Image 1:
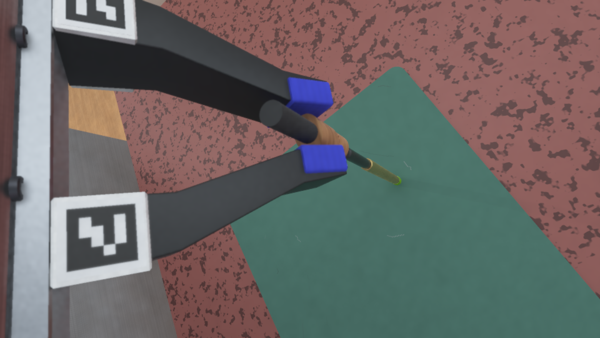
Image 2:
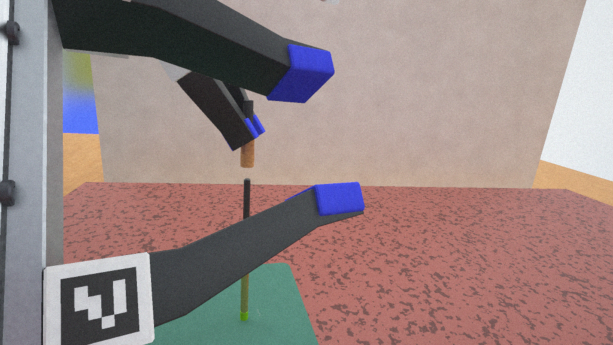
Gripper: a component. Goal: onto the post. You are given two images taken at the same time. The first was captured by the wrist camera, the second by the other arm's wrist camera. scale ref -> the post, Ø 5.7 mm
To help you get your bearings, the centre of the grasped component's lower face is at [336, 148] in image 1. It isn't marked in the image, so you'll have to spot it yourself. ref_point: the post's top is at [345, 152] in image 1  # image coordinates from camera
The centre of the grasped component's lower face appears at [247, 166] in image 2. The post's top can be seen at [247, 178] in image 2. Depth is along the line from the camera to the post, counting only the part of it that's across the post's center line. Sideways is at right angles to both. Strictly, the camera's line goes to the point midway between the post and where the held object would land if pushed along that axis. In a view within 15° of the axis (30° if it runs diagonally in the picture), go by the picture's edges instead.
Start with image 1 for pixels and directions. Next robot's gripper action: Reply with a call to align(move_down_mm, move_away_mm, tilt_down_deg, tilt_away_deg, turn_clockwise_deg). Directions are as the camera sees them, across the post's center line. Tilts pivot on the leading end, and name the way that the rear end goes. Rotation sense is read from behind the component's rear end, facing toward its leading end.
align(-0.2, -0.1, 0, 0, 0)
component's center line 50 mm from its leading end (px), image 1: [278, 117]
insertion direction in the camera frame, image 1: [0.45, 0.13, 0.88]
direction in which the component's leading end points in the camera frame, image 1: [0.45, 0.13, 0.88]
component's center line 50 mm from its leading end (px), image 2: [248, 105]
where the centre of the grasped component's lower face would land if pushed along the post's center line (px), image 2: [246, 178]
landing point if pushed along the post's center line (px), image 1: [344, 152]
